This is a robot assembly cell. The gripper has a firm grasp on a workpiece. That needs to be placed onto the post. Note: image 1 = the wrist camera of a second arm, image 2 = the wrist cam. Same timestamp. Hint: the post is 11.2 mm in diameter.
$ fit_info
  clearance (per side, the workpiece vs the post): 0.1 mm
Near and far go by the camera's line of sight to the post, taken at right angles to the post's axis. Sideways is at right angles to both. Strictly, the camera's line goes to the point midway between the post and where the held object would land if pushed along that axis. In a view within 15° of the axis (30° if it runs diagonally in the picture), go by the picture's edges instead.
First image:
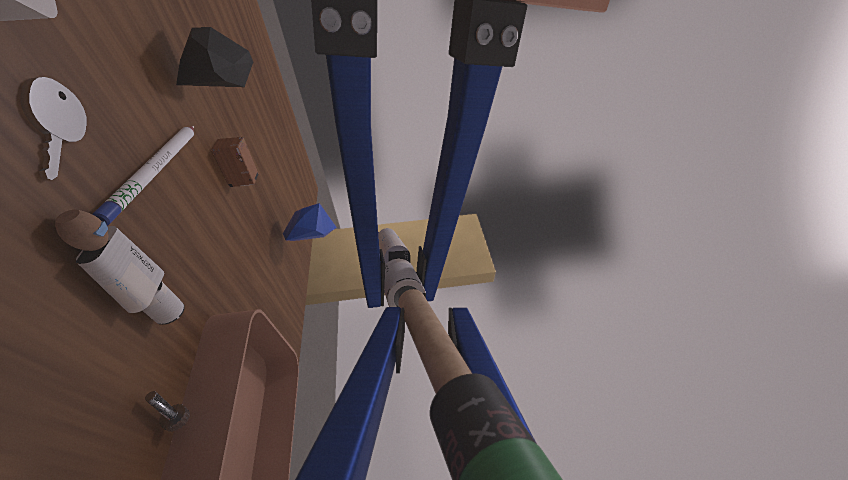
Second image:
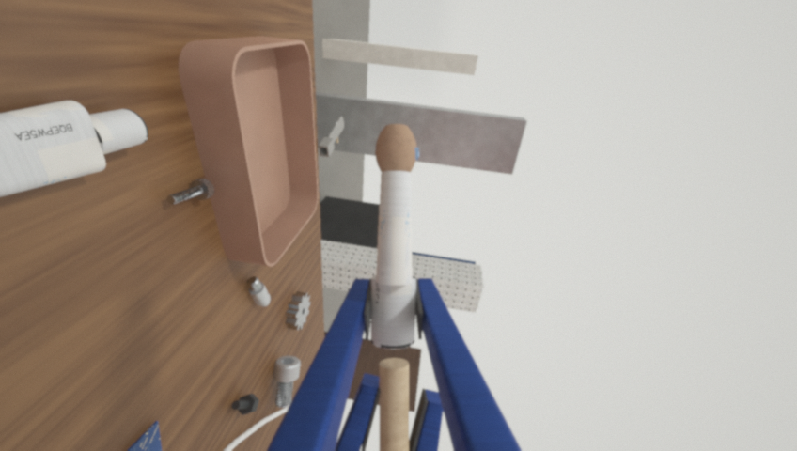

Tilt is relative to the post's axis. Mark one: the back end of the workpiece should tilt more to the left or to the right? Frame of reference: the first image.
left
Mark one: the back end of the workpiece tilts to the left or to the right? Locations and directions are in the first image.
right
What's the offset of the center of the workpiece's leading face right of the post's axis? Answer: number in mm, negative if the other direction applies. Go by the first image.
-1
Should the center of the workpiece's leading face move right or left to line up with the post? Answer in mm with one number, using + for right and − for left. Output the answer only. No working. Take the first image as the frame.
+1
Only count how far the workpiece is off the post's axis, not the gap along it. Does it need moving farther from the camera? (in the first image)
No.
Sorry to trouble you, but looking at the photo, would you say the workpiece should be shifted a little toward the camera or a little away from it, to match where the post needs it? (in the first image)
toward
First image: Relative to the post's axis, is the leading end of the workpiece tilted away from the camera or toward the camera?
away
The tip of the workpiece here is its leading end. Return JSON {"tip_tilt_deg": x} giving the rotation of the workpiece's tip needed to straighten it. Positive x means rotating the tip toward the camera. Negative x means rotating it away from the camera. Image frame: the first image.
{"tip_tilt_deg": 2}
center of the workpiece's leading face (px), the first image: [406, 297]
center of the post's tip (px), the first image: [411, 301]
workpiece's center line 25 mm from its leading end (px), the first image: [397, 274]
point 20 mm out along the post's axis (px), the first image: [402, 283]
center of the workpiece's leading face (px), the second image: [392, 341]
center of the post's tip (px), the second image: [393, 363]
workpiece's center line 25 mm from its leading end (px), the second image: [393, 277]
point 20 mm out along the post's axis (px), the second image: [393, 310]
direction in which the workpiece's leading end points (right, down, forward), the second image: [-0.02, 1.00, 0.02]
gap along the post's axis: 8 mm
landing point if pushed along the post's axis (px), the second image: [392, 361]
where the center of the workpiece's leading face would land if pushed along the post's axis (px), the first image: [410, 305]
